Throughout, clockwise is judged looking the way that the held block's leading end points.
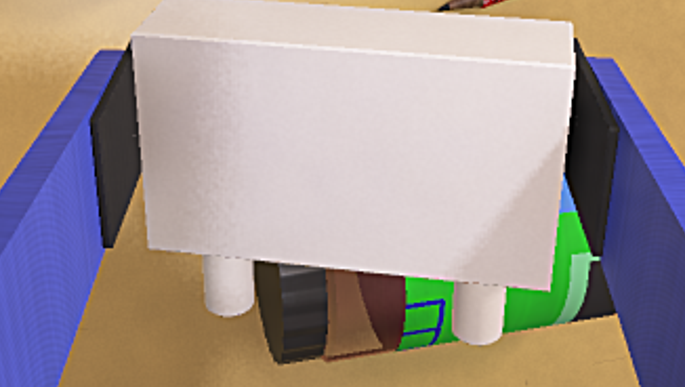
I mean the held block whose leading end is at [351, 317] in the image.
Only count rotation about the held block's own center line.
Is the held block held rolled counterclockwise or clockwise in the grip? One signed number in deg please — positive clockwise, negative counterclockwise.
9
